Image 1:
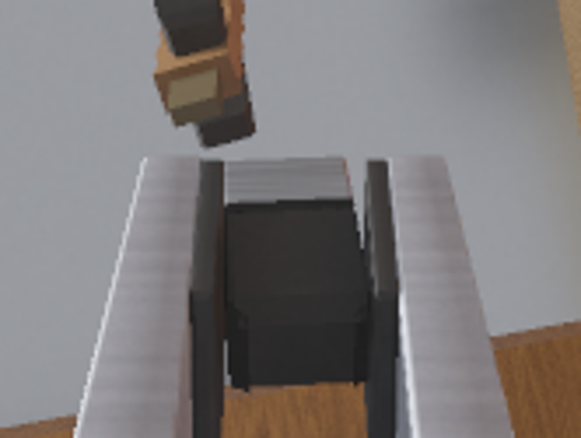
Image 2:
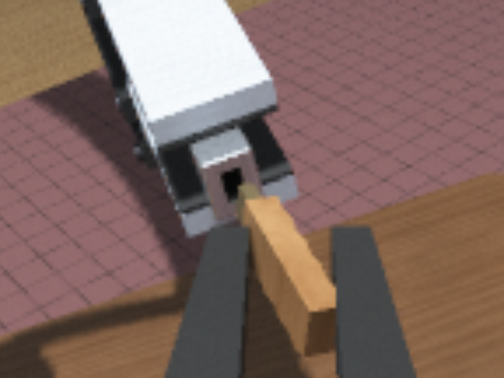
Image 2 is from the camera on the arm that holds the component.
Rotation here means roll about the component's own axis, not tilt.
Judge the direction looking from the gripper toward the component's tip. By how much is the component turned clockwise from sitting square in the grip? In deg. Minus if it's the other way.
6

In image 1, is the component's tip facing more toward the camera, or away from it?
Toward

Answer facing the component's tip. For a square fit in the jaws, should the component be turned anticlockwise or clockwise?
Clockwise

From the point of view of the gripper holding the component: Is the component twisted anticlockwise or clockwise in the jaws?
Clockwise

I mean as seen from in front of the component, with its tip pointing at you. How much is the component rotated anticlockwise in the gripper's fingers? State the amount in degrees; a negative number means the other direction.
6
